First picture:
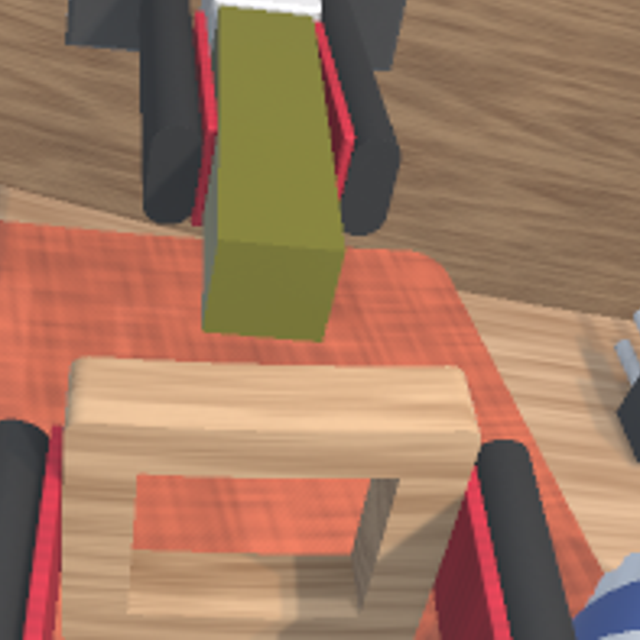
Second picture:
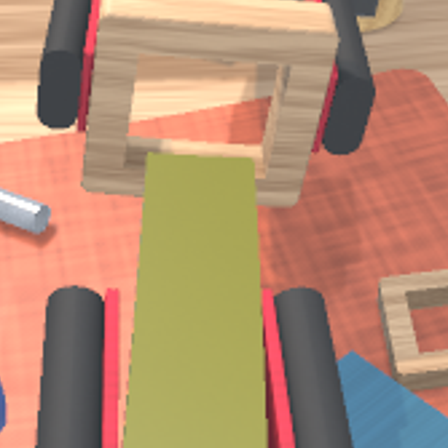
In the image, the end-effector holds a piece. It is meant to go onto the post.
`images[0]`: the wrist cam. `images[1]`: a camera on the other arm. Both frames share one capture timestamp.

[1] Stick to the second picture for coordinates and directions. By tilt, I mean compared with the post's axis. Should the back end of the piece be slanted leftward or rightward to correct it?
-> It should be slanted rightward.

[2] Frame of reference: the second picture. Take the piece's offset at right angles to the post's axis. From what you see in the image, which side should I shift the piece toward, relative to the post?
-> The left

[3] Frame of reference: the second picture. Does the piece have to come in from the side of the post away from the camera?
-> Yes
